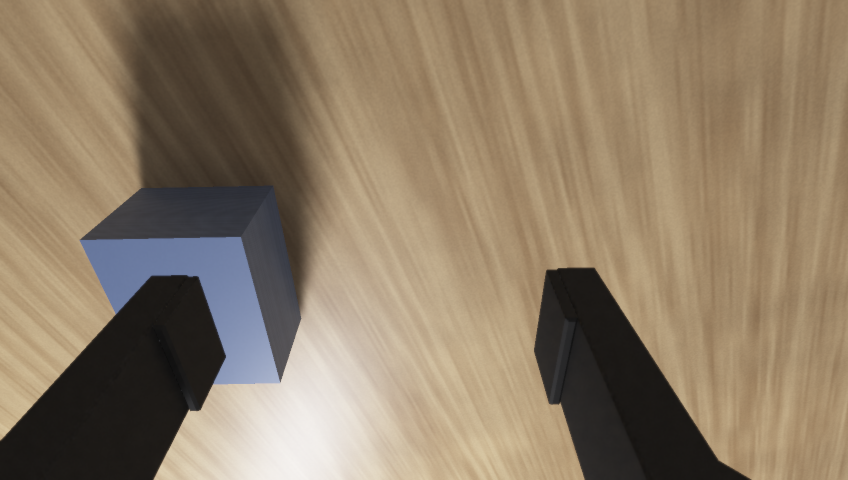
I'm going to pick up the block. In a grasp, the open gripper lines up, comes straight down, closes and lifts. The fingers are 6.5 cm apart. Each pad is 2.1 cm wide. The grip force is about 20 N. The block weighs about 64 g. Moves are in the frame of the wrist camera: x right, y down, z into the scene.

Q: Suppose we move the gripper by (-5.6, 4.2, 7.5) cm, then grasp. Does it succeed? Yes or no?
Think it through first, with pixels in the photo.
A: Open fingertips: (154, 397) and (333, 394)
Their height above the table: 2.0 cm
Way in: clear.
Between the pads: nothing. They close 0.8 cm to the side of it.
Answer: No

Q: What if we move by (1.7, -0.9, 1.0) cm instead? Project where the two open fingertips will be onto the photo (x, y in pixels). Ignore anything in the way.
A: (312, 268) and (605, 262)

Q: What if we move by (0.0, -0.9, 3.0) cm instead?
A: (266, 266) and (510, 261)

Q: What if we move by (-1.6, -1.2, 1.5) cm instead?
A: (173, 256) and (454, 251)

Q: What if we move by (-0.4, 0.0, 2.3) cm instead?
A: (238, 302) and (498, 297)

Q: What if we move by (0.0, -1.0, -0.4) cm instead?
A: (204, 267) and (544, 260)
